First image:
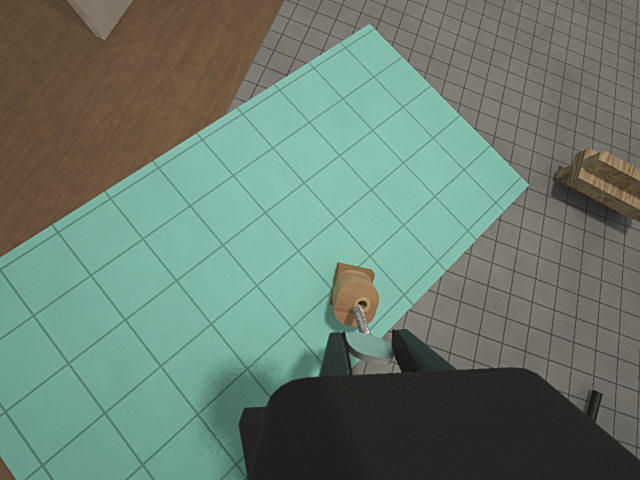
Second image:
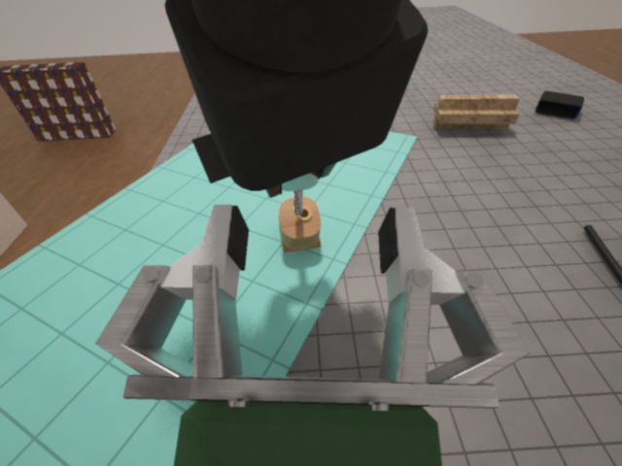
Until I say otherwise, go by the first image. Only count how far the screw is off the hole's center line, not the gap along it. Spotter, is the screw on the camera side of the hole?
Yes

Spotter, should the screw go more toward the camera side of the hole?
No

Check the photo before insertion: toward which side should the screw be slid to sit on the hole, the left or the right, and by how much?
The right, 3.9 mm
